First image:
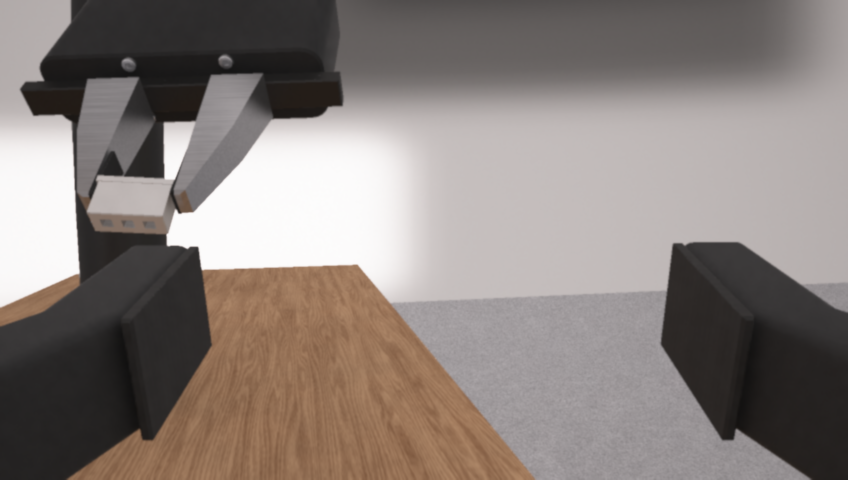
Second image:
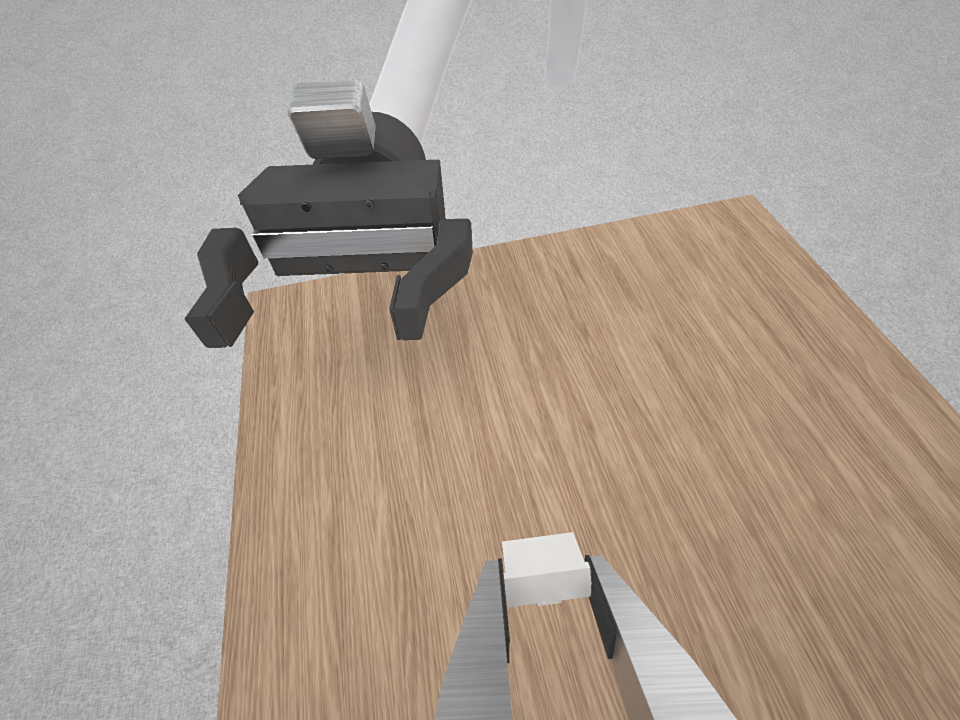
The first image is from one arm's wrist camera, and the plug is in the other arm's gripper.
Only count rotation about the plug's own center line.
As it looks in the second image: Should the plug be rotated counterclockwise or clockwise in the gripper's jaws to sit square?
clockwise
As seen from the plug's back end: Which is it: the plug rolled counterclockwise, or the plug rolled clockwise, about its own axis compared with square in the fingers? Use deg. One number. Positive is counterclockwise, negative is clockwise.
6
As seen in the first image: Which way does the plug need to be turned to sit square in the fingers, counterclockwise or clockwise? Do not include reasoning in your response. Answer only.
counterclockwise
